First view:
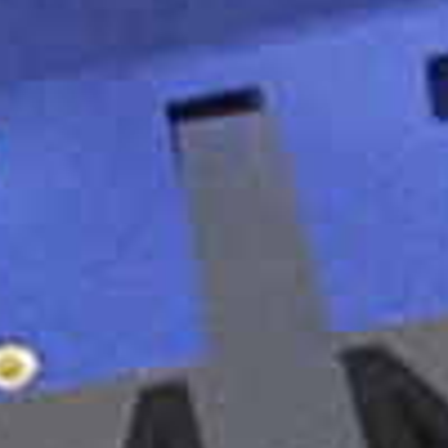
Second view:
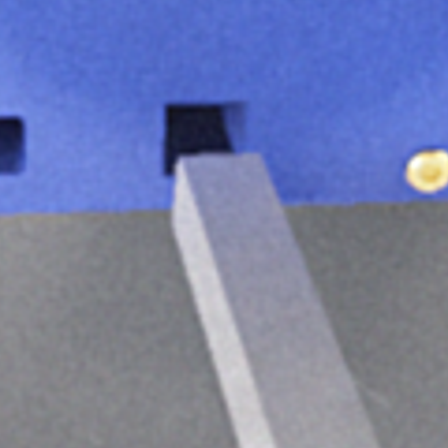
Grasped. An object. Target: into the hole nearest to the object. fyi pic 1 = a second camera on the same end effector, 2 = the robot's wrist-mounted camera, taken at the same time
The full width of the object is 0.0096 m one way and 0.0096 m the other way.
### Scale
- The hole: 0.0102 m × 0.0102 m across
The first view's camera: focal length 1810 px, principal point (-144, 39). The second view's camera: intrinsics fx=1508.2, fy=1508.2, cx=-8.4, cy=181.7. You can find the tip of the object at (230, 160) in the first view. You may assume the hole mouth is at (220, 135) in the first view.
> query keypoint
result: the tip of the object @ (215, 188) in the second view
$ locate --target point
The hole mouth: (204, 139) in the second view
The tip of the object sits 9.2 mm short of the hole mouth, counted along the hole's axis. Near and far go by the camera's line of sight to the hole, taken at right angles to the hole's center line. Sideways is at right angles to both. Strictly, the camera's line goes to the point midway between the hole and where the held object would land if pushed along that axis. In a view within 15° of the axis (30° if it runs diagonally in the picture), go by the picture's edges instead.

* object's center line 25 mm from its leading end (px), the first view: (250, 261)
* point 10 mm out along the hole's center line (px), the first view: (234, 179)
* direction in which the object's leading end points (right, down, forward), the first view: [0.12, -0.30, 0.95]
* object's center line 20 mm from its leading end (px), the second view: (253, 296)
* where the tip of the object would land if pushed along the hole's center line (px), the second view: (204, 152)
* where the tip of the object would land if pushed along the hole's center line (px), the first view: (217, 121)

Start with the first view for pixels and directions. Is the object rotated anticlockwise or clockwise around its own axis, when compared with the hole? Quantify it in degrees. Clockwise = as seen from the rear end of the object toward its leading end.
1° clockwise

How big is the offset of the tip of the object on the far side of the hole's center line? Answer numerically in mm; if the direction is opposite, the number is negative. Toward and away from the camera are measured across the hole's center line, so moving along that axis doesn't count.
-1.8

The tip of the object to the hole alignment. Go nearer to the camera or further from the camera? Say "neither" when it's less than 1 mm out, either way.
further

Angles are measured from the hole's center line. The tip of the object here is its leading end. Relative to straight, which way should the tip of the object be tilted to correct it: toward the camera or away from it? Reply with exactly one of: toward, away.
toward

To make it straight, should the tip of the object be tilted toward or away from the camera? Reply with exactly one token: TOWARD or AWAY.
TOWARD

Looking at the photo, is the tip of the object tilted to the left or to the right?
To the right.

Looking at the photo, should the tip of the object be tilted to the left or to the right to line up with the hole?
To the left.
